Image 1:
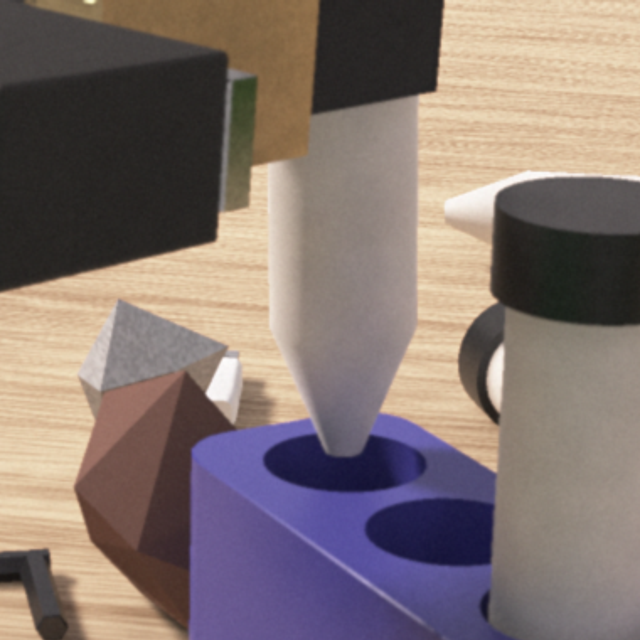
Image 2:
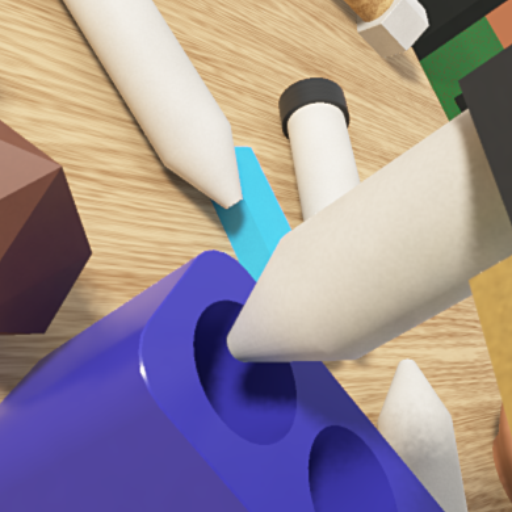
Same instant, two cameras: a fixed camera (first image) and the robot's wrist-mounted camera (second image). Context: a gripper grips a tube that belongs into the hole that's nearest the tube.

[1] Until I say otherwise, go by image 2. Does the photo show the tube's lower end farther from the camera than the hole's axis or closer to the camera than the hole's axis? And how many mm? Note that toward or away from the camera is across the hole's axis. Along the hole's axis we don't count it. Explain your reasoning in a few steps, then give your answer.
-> Image 2: tip at (239, 346), hole at (247, 369)
Image 1: tip at (343, 450), hole at (345, 461)
Let g be the gap along the axis, d the offset away from image 2's camera, and s the offset downward in image 2
s ≈ -4.5 mm
In image 2 it looks 0.4 mm out along the axis: 0.8 g + 0.6 d + 0.01 s = 0.4
In image 1 it looks -0.3 mm across the axis (right is positive): 0.99 d + 0.16 s = -0.3
Solving: g = 0.2 mm, d = 0.4 mm
So: farther, 0.4 mm
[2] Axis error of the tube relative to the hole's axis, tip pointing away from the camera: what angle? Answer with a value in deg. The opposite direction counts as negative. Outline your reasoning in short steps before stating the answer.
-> Tip at (239, 346)
50 mm back along its center line: (443, 219)
If it were straight, that would be at (451, 226)
The difference has a component of 2.8 px closer to the camera
At about 1.96 px/mm, that's 2.8 / 1.96 = 1.4 mm
Its tail end leans asin(1.4 / 50) = 2° that way, so its tip points farther from the camera
So: 2
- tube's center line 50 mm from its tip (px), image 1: (343, 172)
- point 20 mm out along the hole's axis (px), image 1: (348, 352)
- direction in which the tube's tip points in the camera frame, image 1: [-0.01, 0.95, 0.32]
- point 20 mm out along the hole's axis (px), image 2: (326, 326)
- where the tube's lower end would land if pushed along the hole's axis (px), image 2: (238, 346)
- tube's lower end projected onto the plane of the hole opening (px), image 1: (343, 452)
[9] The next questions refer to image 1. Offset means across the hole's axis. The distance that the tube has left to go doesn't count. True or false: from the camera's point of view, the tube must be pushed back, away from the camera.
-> False
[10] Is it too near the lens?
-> No
